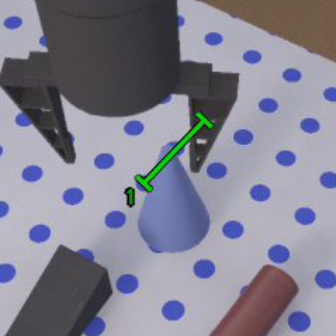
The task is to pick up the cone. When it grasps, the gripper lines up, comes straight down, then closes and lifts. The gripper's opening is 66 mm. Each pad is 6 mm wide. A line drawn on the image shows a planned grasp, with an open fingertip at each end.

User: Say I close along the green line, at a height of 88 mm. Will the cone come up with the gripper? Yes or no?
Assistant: No
